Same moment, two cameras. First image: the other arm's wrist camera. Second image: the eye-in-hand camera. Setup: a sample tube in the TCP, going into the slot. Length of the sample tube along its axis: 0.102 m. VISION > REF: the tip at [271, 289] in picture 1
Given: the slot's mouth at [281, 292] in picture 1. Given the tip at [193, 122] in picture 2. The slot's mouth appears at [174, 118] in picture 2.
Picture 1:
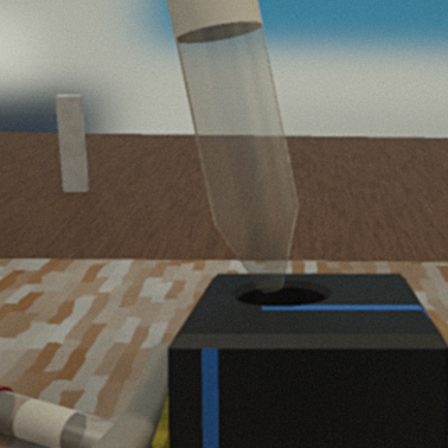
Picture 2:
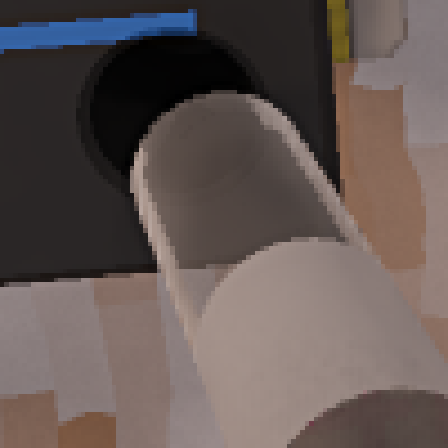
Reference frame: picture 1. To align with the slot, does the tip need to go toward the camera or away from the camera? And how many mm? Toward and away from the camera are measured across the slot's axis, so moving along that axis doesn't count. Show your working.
Picture 1: tip at [271, 289], slot at [281, 292]
Picture 2: tip at [193, 122], slot at [174, 118]
Let g be the gap along the axis, d the offset away from picture 1's camera, and s the offset to the right in picture 1
s ≈ -1.9 mm
In picture 1 it looks 0.7 mm out along the axis: 0.97 g + 0.26 d = 0.7
In picture 2 it looks 0.3 mm out along the axis: 0.36 g + 0.91 d + 0.23 s = 0.3
Solving: g = 0.6 mm, d = 0.6 mm
So: toward, 0.6 mm
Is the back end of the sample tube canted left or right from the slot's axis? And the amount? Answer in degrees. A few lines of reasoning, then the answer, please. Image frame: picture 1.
Tip at [271, 289]
50 mm back along its center line: [219, 35]
If it were straight, that would be at [270, 30]
The difference has a component of 51.2 px left
At about 5.28 px/mm, that's 51.2 / 5.28 = 9.7 mm
Its back end leans asin(9.7 / 50) = 11° that way, so its tip points right
So: left, 11°
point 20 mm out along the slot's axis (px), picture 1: [281, 190]
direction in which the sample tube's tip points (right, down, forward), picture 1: [0.19, 0.98, 0.07]
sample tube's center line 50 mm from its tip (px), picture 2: [301, 335]
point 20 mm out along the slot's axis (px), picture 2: [166, 195]
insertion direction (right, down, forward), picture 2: [-0.09, -0.32, 0.94]
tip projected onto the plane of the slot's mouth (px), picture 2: [194, 120]
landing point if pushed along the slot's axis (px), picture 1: [272, 291]
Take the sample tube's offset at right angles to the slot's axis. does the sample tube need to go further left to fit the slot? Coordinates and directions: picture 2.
yes
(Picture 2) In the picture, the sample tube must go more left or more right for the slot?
More left
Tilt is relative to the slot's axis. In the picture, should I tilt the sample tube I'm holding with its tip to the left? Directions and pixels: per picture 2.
No
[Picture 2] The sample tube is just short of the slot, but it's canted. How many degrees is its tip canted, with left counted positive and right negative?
+11°
